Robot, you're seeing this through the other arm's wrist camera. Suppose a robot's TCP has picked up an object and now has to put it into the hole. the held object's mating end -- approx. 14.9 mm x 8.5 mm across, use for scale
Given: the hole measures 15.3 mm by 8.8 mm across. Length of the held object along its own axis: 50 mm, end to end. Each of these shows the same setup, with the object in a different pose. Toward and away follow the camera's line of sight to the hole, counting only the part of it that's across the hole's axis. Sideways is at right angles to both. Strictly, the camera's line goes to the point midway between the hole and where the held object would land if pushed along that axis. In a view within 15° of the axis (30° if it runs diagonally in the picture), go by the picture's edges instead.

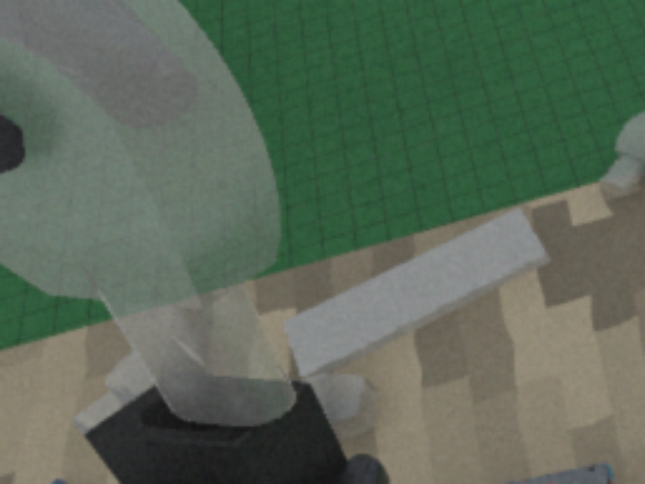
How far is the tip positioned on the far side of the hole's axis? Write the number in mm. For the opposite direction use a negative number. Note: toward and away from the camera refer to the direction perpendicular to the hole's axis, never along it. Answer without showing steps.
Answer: -4.4
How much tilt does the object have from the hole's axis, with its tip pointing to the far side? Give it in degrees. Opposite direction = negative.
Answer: 2.4
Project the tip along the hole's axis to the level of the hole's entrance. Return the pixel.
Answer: (239, 408)

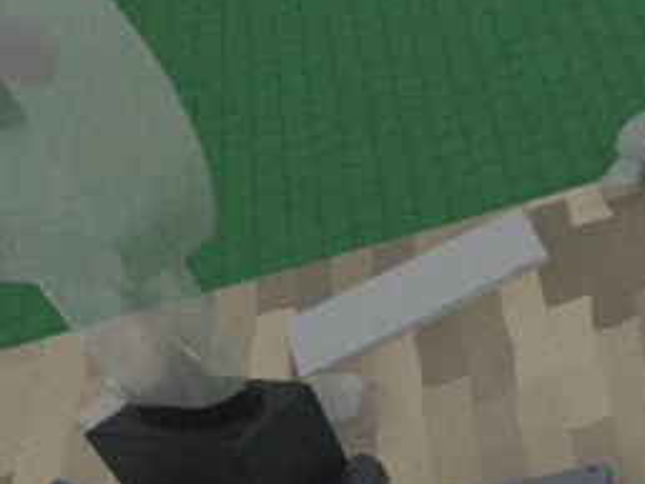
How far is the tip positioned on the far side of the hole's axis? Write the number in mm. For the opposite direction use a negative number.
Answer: -0.1
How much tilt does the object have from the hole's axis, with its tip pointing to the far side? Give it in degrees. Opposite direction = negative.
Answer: 2.3
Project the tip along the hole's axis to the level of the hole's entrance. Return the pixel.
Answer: (201, 405)

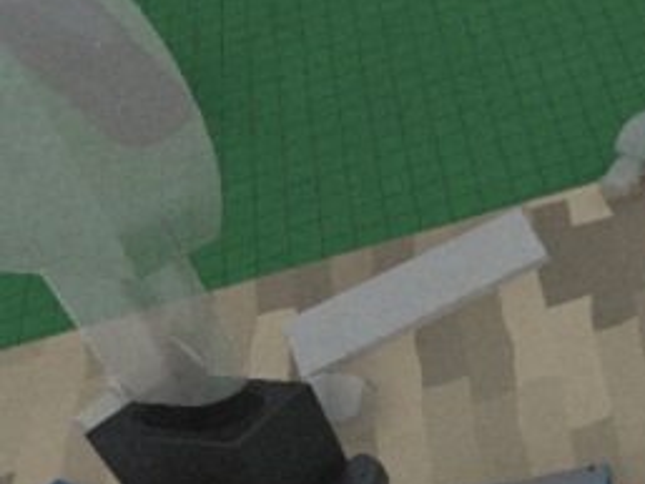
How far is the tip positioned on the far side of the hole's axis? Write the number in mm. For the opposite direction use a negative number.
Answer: 0.0
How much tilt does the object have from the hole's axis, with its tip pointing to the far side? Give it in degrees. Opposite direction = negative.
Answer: 0.0
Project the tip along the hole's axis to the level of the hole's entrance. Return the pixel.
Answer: (200, 405)

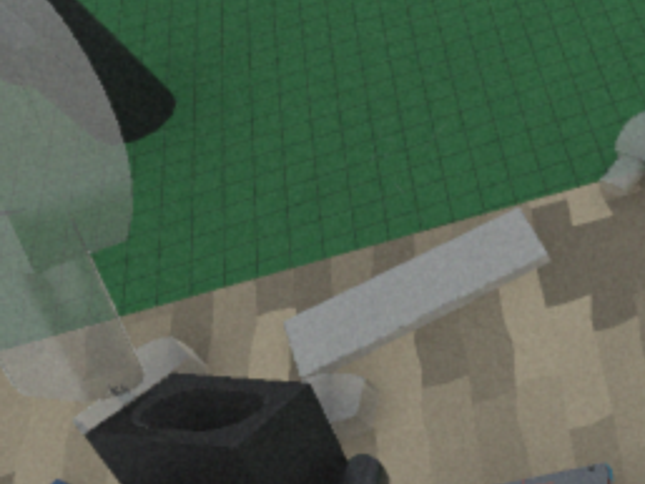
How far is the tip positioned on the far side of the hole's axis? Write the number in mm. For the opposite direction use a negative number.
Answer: 12.6
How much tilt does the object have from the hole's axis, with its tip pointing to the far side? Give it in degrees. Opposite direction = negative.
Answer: -0.7
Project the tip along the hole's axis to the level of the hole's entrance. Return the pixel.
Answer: (93, 397)

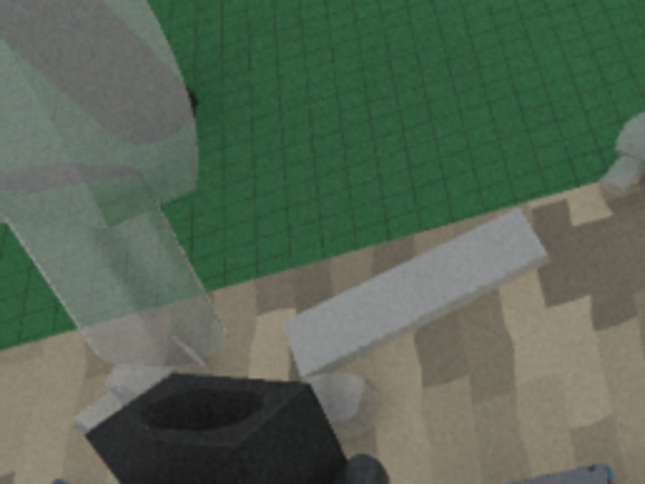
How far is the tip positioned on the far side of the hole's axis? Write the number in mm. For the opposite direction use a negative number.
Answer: 0.0
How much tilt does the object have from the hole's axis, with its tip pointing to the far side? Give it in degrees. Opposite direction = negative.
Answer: 0.0
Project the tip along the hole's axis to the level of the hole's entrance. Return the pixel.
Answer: (201, 405)

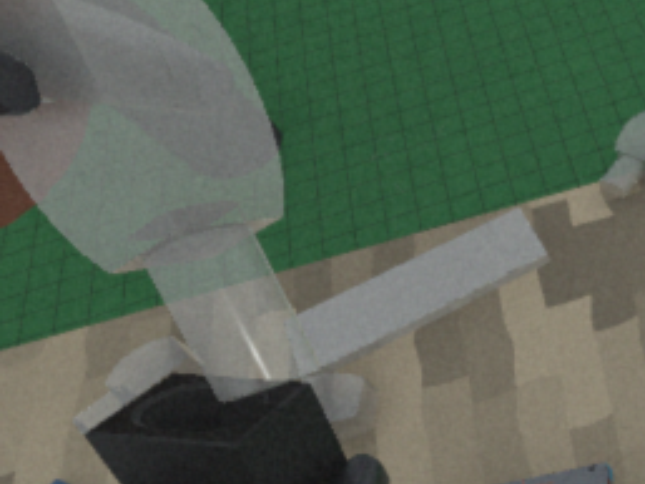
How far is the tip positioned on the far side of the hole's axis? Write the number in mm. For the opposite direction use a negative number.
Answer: -9.3
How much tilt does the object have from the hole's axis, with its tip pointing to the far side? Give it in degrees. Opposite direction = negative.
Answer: -29.6
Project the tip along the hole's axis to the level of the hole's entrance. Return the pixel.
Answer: (285, 412)

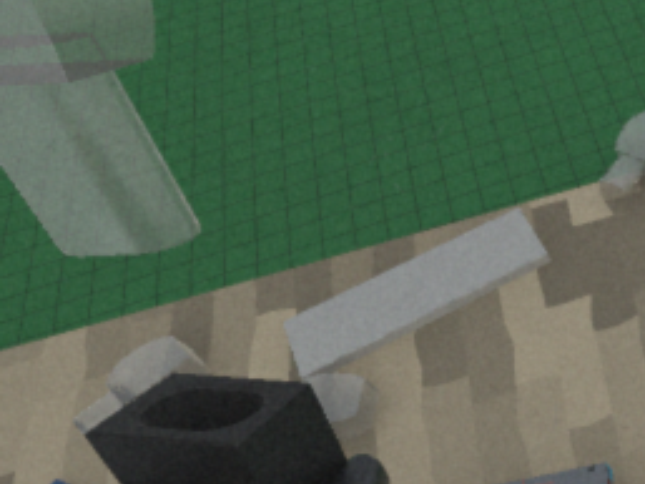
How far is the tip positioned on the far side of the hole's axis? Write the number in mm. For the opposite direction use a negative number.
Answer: 2.7
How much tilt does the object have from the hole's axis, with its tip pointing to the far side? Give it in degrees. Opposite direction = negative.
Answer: -2.1
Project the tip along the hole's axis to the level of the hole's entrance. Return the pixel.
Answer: (219, 389)

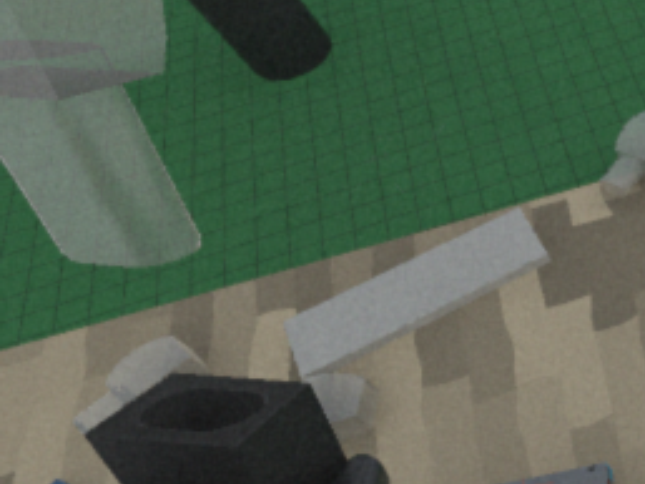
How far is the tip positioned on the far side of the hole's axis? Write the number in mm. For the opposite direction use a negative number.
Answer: 0.5
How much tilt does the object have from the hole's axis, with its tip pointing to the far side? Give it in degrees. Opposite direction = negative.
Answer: 0.0
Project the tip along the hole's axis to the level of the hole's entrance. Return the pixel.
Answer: (221, 396)
